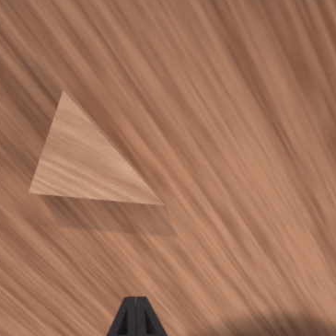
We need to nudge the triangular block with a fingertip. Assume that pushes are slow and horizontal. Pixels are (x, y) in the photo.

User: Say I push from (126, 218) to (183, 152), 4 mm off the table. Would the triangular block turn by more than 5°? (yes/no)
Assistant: yes
